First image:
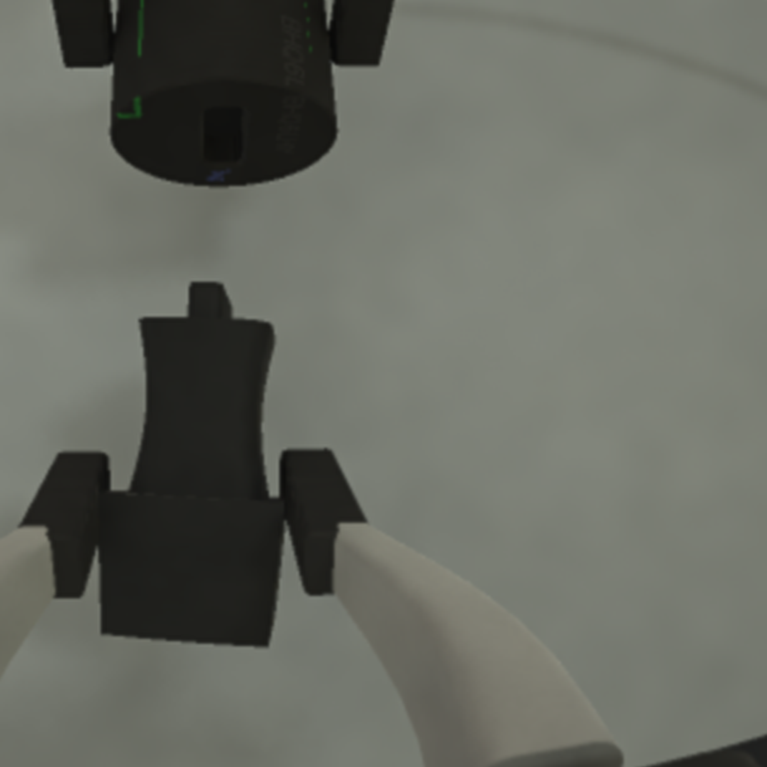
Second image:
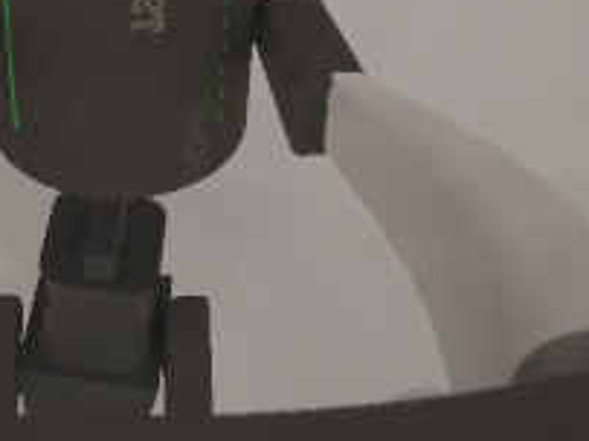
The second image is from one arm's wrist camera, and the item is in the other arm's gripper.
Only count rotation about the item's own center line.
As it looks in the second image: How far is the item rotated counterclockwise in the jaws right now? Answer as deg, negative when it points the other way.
-7.0
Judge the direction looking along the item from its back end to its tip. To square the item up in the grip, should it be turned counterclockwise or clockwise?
Clockwise
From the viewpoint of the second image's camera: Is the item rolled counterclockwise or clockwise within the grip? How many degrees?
7.0° clockwise
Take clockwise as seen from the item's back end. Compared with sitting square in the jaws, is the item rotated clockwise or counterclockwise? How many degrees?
7.0° counterclockwise
